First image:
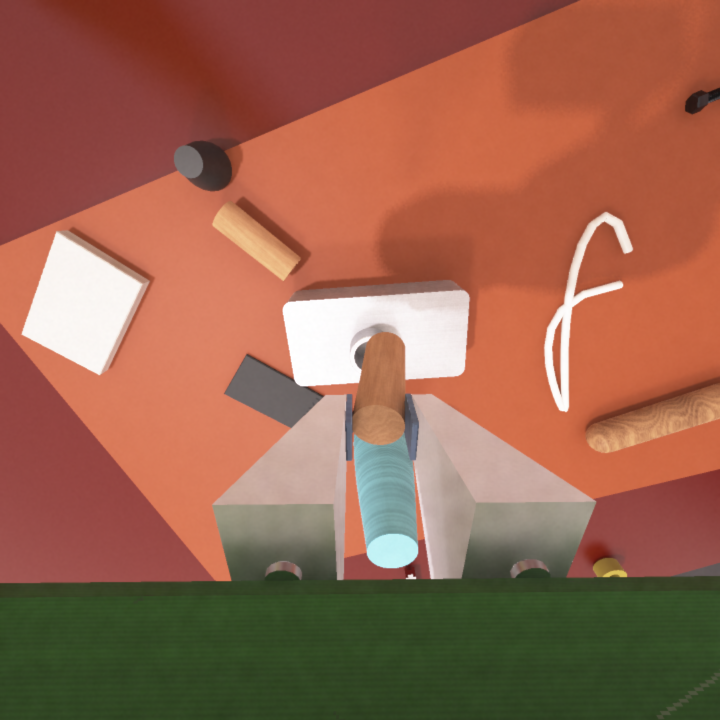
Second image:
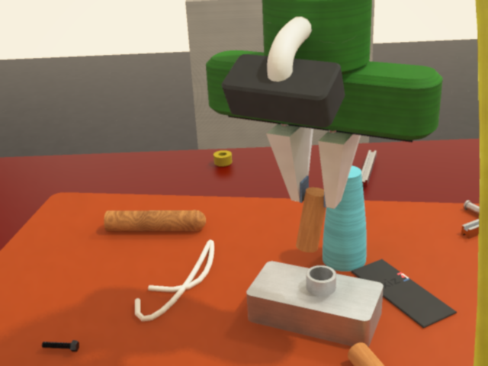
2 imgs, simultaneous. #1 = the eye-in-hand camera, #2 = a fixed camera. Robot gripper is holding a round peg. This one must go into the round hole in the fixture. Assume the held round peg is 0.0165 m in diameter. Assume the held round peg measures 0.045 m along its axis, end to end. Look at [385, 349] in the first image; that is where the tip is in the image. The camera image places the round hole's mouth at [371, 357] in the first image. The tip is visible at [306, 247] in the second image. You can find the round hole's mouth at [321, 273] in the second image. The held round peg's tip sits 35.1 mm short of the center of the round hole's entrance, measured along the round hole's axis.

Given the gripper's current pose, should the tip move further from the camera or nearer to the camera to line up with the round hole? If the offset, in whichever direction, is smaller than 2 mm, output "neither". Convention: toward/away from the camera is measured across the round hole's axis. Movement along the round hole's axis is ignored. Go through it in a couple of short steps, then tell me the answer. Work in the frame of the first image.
The first image: tip at [385, 349], round hole at [371, 357]
The second image: tip at [306, 247], round hole at [321, 273]
Let g be the gap along the axis, d the offset away from the first image's camera, and s the offset to the right in the first image
s ≈ 7.0 mm
In the first image it looks -2.6 mm out along the axis: 0.41 g + 0.91 d - 0.04 s = -2.6
In the second image it looks 19.5 mm out along the axis: 0.82 g + 0.55 d + 0.12 s = 19.5
Solving: g = 35.1 mm, d = -18.3 mm
Final answer: Further
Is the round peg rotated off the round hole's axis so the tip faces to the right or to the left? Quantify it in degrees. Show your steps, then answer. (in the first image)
Tip at [385, 349]
30 mm back along its center line: [380, 394]
If it were straight, that would be at [392, 384]
The difference has a component of 12.8 px to the left
At about 2.95 px/mm, that's 12.8 / 2.95 = 4.3 mm
Its back end leans asin(4.3 / 30) = 8° that way, so its tip points to the right
Final answer: Right, 8 degrees
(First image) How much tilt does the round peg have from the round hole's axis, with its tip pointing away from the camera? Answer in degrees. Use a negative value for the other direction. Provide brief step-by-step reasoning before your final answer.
Tip at [385, 349]
30 mm back along its center line: [380, 394]
If it were straight, that would be at [392, 384]
The difference has a component of 9.2 px further from the camera
At about 2.56 px/mm, that's 9.2 / 2.56 = 3.6 mm
Its back end leans asin(3.6 / 30) = 7° that way, so its tip points nearer to the camera
Final answer: -7
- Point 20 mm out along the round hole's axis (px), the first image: [373, 374]
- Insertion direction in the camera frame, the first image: [-0.01, -0.42, 0.91]
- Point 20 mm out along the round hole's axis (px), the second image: [321, 252]
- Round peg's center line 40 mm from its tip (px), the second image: [315, 198]
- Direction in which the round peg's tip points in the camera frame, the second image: [-0.13, 0.92, 0.38]
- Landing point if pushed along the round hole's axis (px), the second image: [306, 285]
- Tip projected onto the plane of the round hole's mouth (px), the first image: [380, 322]
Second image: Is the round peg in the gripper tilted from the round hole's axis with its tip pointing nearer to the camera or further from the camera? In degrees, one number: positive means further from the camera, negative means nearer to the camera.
-5
